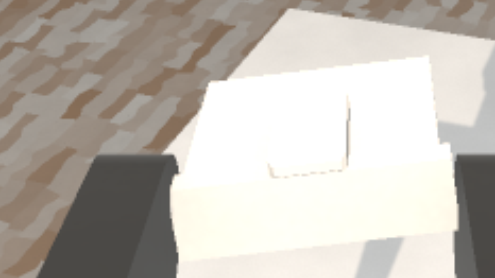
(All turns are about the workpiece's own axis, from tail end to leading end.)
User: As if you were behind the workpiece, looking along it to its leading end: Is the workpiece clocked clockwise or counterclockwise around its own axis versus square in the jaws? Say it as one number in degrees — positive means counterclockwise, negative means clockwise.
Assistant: 7

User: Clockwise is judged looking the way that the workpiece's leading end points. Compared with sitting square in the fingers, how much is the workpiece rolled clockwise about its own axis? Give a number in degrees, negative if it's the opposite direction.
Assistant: -7

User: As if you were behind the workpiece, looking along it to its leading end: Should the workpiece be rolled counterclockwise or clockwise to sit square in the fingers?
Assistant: Clockwise

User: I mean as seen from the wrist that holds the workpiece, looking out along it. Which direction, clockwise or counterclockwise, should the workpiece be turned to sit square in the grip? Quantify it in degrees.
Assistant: 7° clockwise
